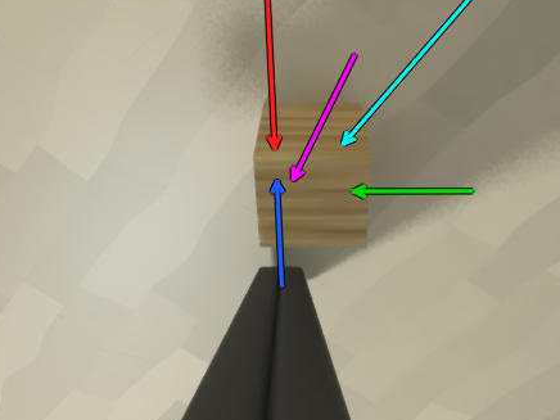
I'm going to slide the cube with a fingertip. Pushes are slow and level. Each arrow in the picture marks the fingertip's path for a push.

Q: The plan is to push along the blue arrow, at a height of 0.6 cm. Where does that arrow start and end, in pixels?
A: From [281, 285] to [276, 181]

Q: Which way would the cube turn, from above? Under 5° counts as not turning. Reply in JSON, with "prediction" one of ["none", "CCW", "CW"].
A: {"prediction": "CW"}
